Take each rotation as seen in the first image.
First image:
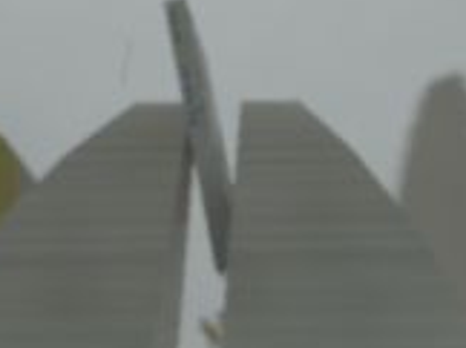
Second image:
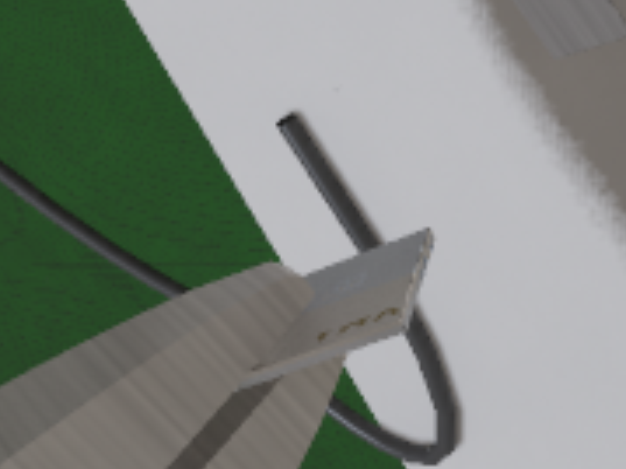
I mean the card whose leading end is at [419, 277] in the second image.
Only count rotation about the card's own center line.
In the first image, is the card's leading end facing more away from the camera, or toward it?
away
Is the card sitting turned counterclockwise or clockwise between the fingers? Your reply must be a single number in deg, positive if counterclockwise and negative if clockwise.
12
